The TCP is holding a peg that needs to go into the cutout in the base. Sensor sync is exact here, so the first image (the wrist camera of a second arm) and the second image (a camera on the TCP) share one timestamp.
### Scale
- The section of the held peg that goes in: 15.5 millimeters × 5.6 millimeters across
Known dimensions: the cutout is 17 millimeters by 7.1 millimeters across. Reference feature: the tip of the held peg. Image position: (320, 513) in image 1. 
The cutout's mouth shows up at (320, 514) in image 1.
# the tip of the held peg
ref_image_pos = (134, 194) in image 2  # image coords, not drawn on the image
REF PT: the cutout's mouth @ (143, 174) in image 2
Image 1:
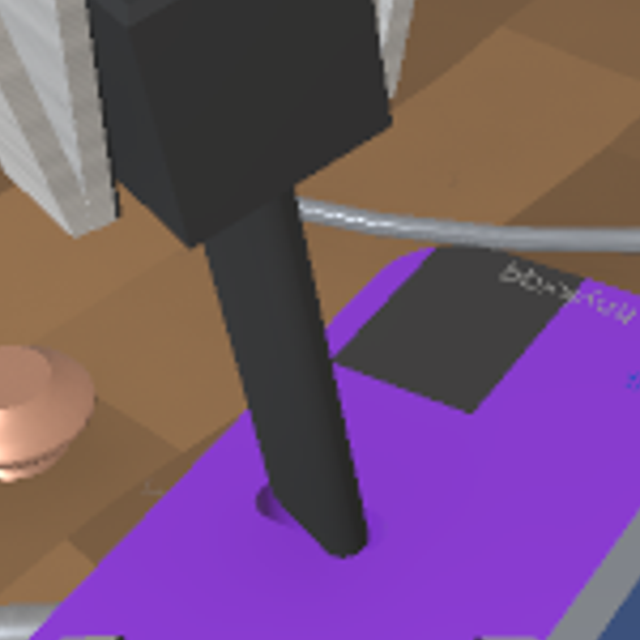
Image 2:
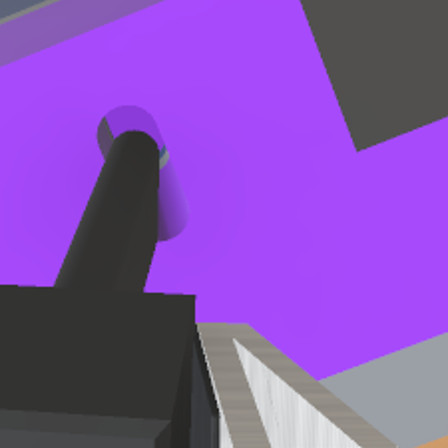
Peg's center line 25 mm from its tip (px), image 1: (284, 370)
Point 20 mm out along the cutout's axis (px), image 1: (310, 385)
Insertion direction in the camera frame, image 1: [0.07, 0.70, 0.71]
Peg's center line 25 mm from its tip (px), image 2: (108, 270)
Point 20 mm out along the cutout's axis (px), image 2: (154, 221)
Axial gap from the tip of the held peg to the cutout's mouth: 2.4 mm
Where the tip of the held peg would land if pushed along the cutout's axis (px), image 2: (133, 189)
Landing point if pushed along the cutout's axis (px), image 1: (321, 527)
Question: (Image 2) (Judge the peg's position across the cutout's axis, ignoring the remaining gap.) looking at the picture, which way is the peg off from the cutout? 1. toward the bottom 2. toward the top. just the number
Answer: 1
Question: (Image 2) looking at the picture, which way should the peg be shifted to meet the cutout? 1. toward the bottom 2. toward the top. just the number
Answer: 2
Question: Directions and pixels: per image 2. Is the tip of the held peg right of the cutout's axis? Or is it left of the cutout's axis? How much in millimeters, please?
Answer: Left, 1.1 mm
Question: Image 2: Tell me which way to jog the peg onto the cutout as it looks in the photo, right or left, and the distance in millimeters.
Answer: Right, 1.1 millimeters
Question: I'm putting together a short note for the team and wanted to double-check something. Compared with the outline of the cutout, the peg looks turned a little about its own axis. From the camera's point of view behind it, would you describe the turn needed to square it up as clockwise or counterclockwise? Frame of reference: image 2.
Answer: Counterclockwise
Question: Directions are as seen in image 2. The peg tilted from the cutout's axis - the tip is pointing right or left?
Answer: Right
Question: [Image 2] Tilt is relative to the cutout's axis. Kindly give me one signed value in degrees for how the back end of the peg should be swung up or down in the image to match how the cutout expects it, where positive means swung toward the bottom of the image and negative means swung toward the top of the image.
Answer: -3.2°
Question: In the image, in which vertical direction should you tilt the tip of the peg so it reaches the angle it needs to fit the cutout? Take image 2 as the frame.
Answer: Down
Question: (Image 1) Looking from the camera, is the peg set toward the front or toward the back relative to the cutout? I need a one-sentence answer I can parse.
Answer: It is set toward the front.
